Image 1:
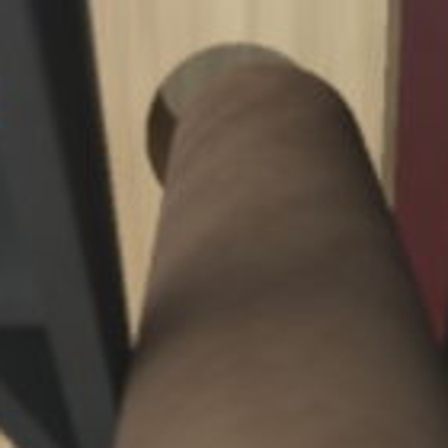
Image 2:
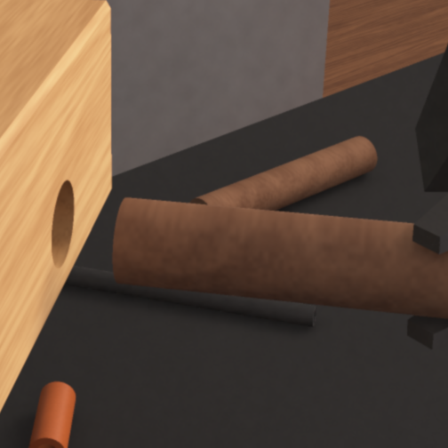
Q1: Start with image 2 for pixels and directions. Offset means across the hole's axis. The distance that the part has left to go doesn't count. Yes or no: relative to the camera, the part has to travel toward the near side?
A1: Yes
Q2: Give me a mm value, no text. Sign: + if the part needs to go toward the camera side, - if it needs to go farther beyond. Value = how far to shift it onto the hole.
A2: 1.2
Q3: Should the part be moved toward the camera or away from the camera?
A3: toward the camera
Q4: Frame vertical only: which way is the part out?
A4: Toward the bottom
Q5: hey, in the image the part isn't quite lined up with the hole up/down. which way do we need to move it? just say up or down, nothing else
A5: up
